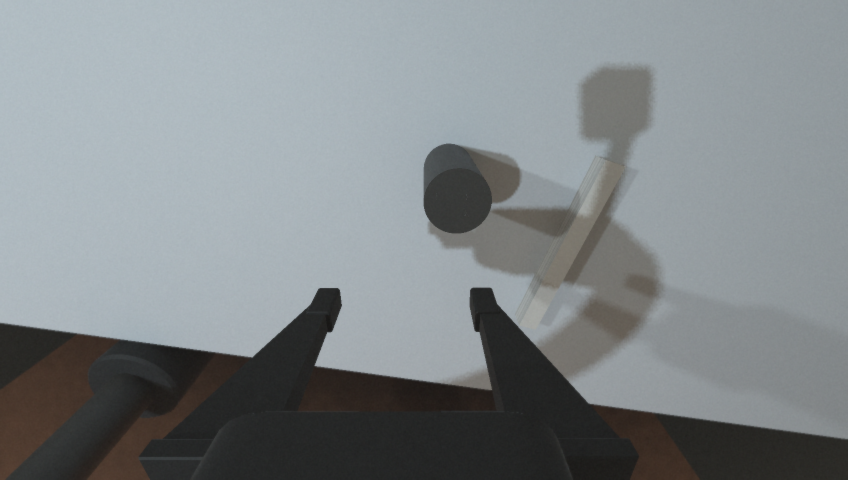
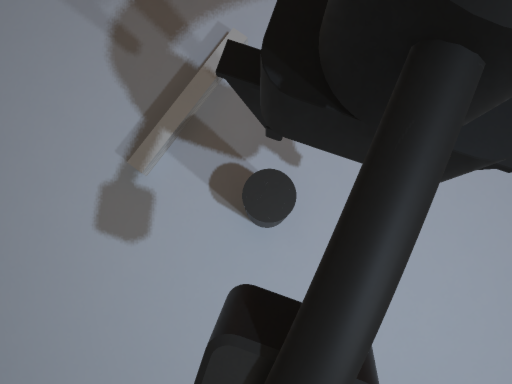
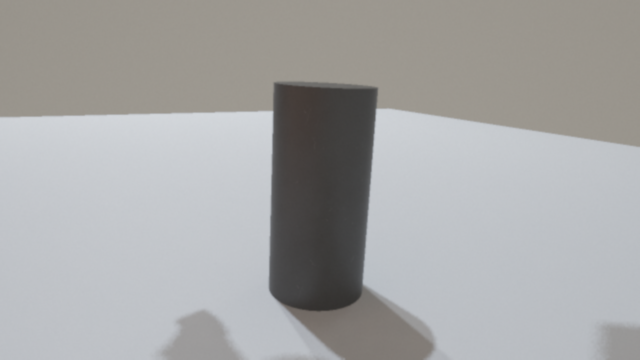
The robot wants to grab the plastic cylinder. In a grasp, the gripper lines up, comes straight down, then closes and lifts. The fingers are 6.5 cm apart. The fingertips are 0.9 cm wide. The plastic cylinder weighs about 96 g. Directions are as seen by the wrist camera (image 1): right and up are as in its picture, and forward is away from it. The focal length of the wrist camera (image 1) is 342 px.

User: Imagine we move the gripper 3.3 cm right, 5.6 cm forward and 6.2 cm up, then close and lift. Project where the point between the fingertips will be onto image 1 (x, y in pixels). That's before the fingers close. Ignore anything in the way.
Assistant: (459, 190)

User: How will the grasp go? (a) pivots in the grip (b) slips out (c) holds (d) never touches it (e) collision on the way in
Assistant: c

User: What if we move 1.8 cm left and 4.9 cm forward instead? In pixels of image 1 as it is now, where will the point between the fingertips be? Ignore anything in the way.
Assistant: (382, 284)

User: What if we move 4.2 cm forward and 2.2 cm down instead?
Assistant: (408, 321)

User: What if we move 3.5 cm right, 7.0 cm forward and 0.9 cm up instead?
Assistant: (460, 267)

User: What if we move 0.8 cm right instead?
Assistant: (420, 297)

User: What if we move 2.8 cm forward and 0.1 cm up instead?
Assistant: (407, 287)

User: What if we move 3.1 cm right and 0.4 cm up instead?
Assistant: (466, 289)

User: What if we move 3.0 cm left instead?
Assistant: (345, 297)

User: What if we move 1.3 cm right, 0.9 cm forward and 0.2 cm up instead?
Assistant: (430, 290)
